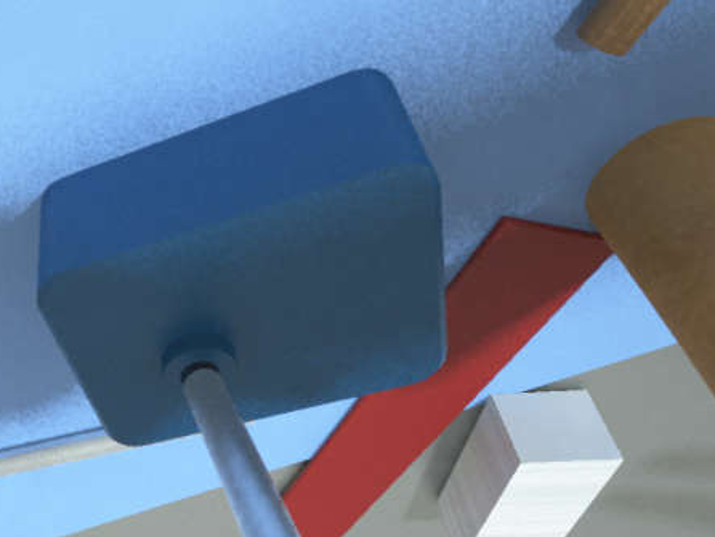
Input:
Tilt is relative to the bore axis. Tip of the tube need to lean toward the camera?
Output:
Yes

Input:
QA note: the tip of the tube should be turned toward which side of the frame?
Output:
Right

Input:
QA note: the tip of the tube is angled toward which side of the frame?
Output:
Left

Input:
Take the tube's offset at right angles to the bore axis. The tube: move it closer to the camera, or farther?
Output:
Farther

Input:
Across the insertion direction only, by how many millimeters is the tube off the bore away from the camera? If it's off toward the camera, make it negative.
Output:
-1.2 mm

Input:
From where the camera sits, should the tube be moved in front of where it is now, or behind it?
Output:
behind
